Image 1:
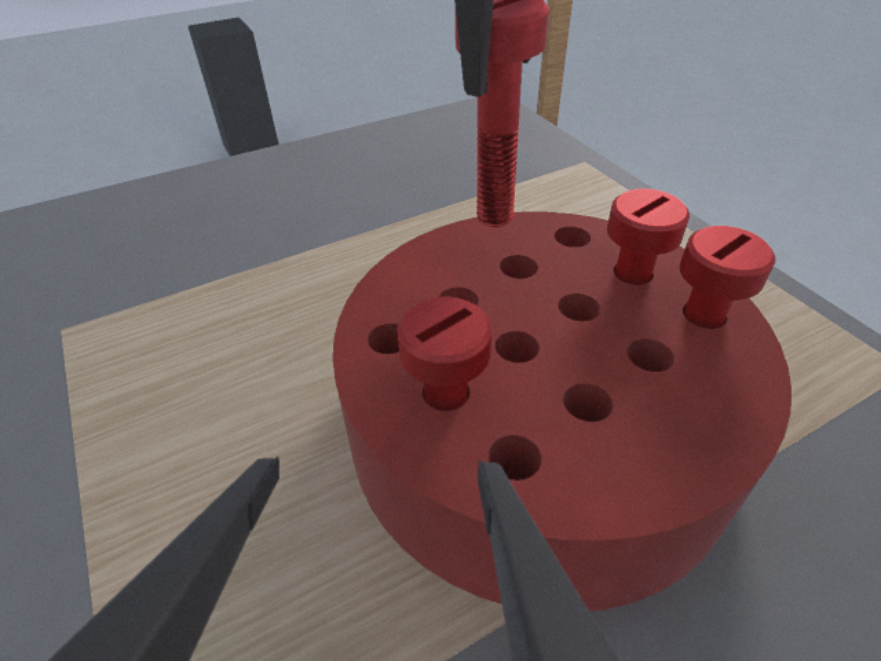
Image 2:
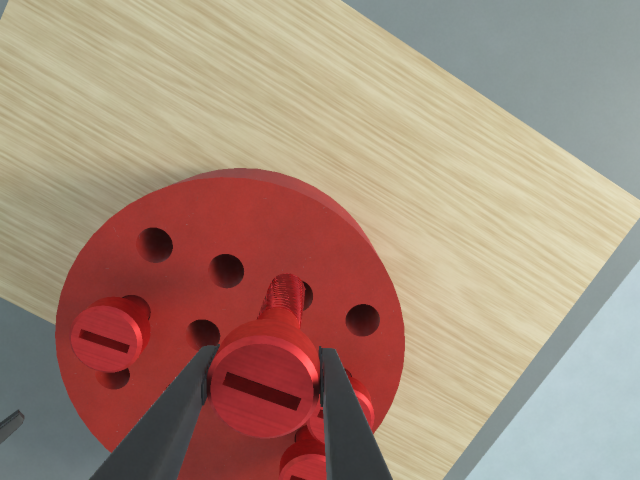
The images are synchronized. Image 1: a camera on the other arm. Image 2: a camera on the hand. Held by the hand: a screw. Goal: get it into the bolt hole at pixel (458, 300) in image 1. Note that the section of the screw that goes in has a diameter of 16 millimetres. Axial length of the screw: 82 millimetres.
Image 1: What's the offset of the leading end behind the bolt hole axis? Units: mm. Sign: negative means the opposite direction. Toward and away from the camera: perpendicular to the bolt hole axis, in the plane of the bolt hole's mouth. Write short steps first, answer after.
Image 1: leading end at [495, 216], bolt hole at [458, 300]
Image 2: leading end at [287, 289], bolt hole at [226, 271]
Let g be the gap along the axis, d the offset away from image 1's camera, and s the offset to the right in image 1
s ≈ 14.6 mm
In image 1 it looks 35.2 mm out along the axis: 0.75 g + 0.66 d - 0.03 s = 35.2
In image 2 it looks -5.4 mm out along the axis: 0.33 g - 0.79 d + 0.51 s = -5.4
Solving: g = 24.3 mm, d = 26.4 mm
Answer: +26.4
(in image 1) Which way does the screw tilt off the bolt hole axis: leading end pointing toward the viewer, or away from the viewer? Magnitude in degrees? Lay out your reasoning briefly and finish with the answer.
Leading end at [495, 216]
50 mm back along its center line: [498, 101]
If it were straight, that would be at [501, 99]
The difference has a component of 2.1 px toward the viewer
At about 1.14 px/mm, that's 2.1 / 1.14 = 1.8 mm
Its tail end leans asin(1.8 / 50) = 2° that way, so its leading end points away from the viewer
Answer: Away, 2°
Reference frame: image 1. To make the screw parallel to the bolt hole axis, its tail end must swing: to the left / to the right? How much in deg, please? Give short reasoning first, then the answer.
Leading end at [495, 216]
50 mm back along its center line: [498, 101]
If it were straight, that would be at [501, 99]
The difference has a component of 2.6 px to the left
At about 2.77 px/mm, that's 2.6 / 2.77 = 0.9 mm
Its tail end leans asin(0.9 / 50) = 1° that way, so its leading end points to the right
Answer: Right, 1°
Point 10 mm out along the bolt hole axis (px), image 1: [458, 281]
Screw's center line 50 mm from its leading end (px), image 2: [274, 339]
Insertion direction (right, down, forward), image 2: [-0.03, -0.22, 0.97]
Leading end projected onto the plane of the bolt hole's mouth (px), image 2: [289, 273]
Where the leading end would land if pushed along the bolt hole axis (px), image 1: [492, 262]
